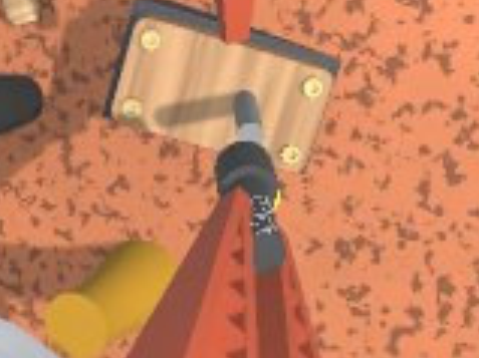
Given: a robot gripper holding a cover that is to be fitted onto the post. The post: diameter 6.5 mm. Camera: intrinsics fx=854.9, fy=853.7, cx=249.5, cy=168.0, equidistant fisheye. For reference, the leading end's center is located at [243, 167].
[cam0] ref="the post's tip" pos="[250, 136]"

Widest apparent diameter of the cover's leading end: 58 px
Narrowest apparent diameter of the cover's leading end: 53 px
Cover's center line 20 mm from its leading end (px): [252, 208]
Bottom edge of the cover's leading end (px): [243, 193]
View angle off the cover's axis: 24.7°
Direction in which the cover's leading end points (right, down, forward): [-0.10, -0.41, 0.91]
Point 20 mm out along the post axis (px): [254, 159]
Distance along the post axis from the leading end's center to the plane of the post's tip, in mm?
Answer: Unclear when looking along the axis: probably 0 to 18 mm. A look from the side would help.
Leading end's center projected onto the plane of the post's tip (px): [241, 149]
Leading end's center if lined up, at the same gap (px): [253, 152]
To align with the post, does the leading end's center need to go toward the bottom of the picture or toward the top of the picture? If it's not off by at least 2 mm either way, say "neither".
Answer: Up
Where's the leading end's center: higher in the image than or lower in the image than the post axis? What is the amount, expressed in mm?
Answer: 3.3 mm lower
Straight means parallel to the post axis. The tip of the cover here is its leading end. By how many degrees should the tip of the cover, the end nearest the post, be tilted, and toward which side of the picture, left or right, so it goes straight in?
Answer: 3.3° to the right
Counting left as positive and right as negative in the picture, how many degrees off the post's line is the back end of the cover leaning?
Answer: -3.3°
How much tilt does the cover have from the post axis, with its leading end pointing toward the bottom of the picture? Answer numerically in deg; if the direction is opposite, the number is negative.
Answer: -7.7
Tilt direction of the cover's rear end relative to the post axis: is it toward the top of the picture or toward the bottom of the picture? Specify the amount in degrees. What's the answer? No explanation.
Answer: 7.7° down
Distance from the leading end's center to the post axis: 3.9 mm
